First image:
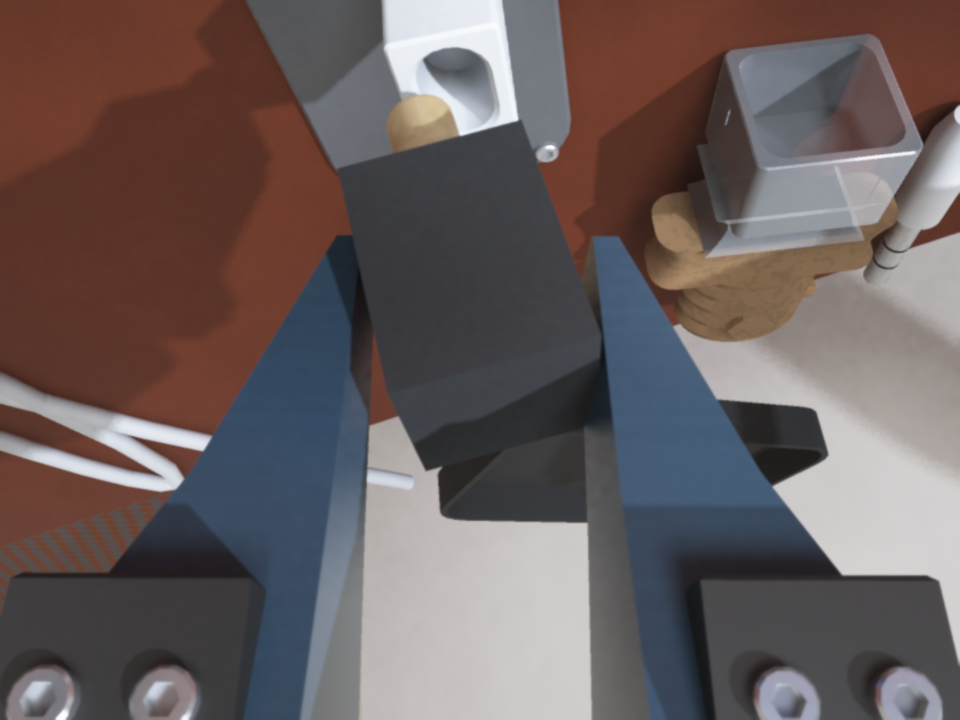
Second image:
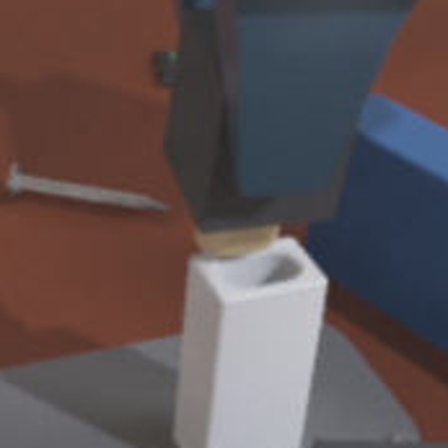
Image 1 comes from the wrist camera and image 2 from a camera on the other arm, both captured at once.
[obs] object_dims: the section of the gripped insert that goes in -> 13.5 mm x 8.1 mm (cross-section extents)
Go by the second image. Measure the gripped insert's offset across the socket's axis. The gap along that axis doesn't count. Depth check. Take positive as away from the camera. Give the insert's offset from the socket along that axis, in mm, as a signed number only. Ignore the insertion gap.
+3

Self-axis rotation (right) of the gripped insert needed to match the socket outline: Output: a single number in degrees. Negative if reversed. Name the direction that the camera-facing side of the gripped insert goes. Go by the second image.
4.3

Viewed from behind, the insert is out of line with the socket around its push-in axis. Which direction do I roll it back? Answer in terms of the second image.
Counterclockwise

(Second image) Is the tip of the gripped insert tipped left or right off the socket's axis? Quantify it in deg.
left, 4.2 degrees

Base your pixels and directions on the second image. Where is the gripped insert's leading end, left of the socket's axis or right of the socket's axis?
left

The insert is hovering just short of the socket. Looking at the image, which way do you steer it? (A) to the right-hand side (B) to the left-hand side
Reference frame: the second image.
A

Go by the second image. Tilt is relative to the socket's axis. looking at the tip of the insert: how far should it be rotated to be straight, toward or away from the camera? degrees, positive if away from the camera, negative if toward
-8.5°

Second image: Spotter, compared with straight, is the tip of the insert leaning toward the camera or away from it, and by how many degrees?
Away from the camera, 8.5°

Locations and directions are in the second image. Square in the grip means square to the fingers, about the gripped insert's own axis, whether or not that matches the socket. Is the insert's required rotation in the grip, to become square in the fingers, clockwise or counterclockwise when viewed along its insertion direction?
Clockwise

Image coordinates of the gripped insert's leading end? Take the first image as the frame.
[422, 134]

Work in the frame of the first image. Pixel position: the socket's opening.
[456, 96]

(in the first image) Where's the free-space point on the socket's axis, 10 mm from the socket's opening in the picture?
[462, 161]

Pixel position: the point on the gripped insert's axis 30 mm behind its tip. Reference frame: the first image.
[484, 343]

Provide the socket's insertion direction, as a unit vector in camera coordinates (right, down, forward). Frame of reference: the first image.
[-0.08, -0.89, 0.45]

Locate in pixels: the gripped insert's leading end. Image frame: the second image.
[235, 238]

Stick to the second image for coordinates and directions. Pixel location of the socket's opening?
[258, 267]

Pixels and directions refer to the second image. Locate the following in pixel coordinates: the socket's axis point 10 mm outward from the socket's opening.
[264, 214]

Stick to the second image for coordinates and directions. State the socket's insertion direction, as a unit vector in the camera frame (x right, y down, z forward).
[-0.05, 0.82, 0.57]

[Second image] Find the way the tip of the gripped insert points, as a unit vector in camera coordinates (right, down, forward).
[-0.10, 0.72, 0.69]

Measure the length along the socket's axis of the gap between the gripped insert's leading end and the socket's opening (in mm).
3 mm

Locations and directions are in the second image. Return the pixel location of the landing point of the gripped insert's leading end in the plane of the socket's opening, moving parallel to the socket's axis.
[233, 252]

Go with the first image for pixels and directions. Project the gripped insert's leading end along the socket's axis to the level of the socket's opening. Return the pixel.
[421, 116]

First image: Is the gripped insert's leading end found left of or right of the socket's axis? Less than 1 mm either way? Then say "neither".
left

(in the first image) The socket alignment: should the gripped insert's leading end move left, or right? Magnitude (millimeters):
right, 4 mm
